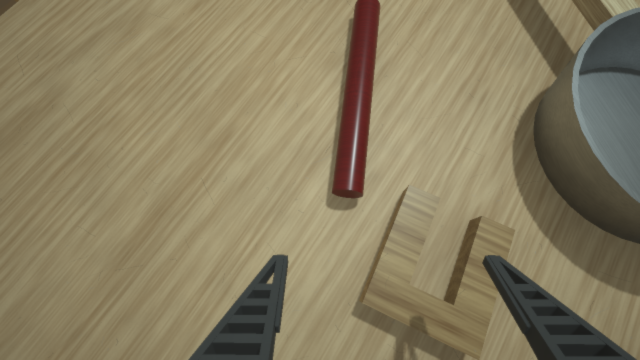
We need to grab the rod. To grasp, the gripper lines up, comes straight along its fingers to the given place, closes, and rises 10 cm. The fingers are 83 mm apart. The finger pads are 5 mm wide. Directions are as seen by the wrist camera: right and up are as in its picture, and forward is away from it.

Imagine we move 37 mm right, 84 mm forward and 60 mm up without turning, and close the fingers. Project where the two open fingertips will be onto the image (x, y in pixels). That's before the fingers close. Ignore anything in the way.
(353, 142) and (472, 142)

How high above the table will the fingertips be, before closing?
14 mm

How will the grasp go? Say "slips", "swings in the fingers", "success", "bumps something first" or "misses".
bumps something first

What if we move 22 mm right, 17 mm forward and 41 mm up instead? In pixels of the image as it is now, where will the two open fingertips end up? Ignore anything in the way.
(336, 164) and (509, 164)

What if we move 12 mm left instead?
(261, 258) and (455, 258)
